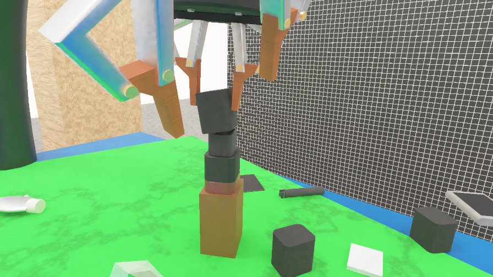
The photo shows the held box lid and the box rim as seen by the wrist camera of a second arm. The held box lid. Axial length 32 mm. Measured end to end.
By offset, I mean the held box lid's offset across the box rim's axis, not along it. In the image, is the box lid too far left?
Yes

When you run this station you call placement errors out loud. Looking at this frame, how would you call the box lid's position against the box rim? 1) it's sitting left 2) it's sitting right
1

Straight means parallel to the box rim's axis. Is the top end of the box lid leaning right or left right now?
Left

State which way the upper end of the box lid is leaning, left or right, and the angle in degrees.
Left, 9 degrees

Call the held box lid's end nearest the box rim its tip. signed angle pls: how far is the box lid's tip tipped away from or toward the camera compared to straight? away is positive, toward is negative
-5°

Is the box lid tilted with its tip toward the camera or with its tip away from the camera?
It's tilted 5° with its tip toward the camera.

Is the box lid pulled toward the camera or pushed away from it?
pulled
